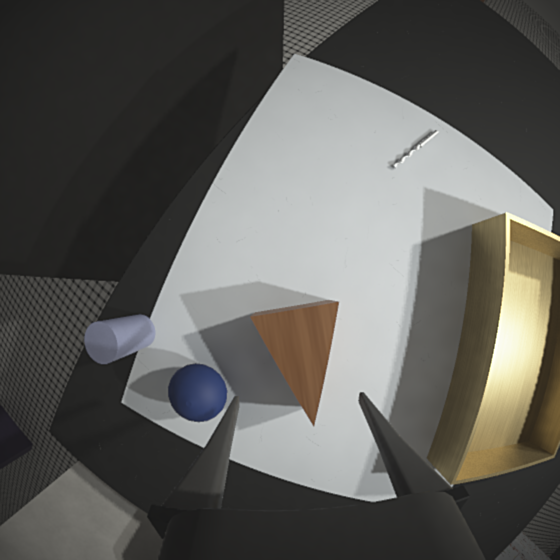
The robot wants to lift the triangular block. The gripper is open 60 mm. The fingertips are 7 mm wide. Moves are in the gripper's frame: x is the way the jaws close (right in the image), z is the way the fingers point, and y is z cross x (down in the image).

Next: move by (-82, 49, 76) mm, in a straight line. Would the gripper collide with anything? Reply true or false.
true
